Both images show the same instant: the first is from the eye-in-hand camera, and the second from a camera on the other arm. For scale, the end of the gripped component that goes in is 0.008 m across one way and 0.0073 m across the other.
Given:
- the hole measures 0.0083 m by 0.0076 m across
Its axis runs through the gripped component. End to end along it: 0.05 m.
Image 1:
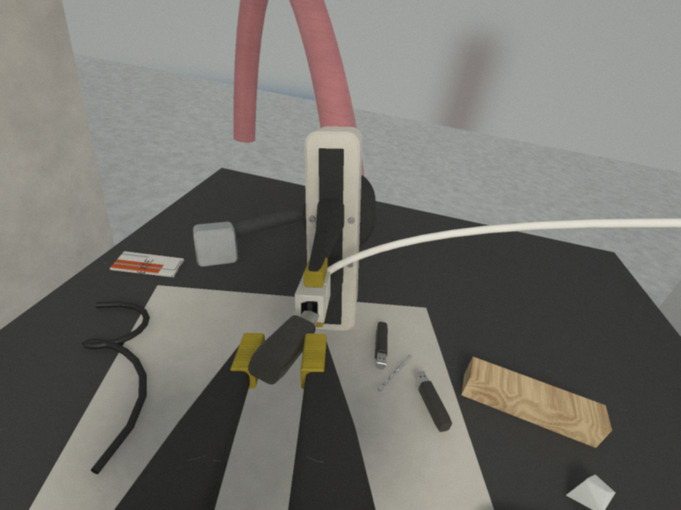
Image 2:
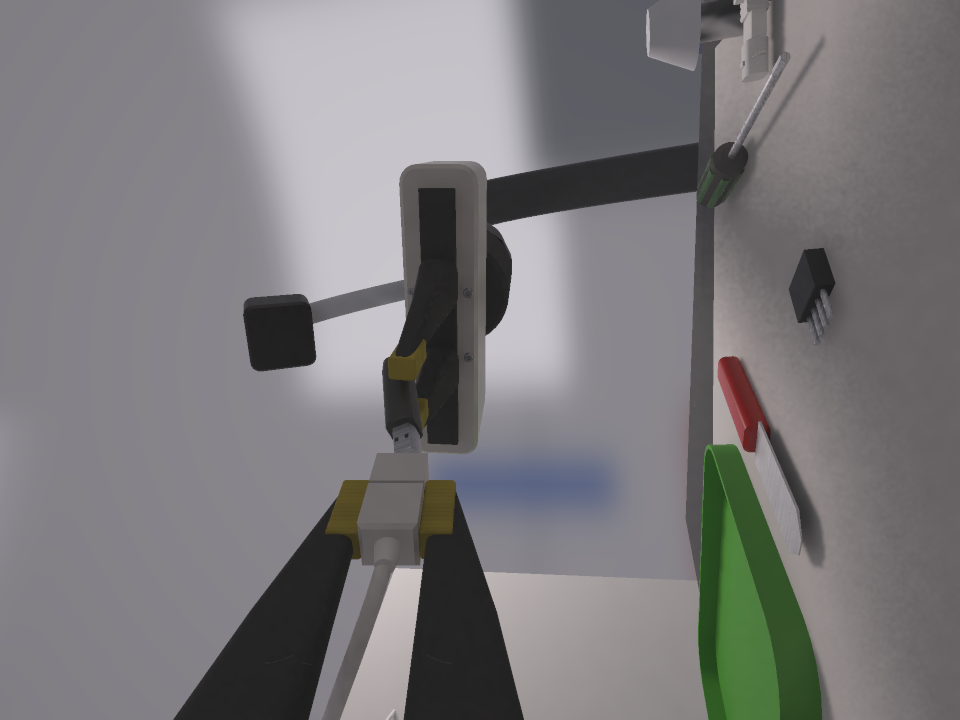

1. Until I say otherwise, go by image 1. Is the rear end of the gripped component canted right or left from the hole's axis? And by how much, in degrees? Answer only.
12 degrees left
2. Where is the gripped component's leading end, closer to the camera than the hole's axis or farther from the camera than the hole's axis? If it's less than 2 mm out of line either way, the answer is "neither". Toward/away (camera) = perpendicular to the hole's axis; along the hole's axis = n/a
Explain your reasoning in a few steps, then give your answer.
Image 1: tip at [309, 319], hole at [309, 309]
Image 2: tip at [407, 457], hole at [404, 471]
Let g be the gap along the axis, d the offset away from image 1's camera, and s the offset to the right in image 1
s ≈ 1.6 mm
In image 1 it looks 4.3 mm out along the axis: 0.52 g + 0.85 d - 0.01 s = 4.3
In image 2 it looks 0.1 mm across the axis (right is positive): 0.88 d + 0.48 s = 0.1
Solving: g = 9.5 mm, d = -0.8 mm
Answer: neither
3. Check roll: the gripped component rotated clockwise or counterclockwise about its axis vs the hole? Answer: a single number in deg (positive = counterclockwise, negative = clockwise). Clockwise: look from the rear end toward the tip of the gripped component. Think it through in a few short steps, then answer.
Across its tip, its midline runs from [302, 315] to [316, 322]
Matched to the hole, that would run from [302, 318] to [317, 320]
So it's rolled about 19° clockwise
Answer: -19
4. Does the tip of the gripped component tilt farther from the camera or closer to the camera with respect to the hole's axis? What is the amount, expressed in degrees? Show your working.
Tip at [309, 319]
30 mm back along its center line: [285, 345]
If it were straight, that would be at [297, 358]
The difference has a component of 8.2 px closer to the camera
At about 2.08 px/mm, that's 8.2 / 2.08 = 3.9 mm
Its rear end leans asin(3.9 / 30) = 7° that way, so its tip points farther from the camera
Answer: 7 degrees farther
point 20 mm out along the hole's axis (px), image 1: [302, 331]
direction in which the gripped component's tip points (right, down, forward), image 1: [0.24, -0.18, 0.95]
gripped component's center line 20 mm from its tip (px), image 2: [402, 416]
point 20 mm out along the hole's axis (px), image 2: [411, 434]
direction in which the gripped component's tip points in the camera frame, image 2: [0.18, 0.57, -0.80]
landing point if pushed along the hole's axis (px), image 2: [403, 476]
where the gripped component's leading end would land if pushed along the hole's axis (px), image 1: [312, 308]
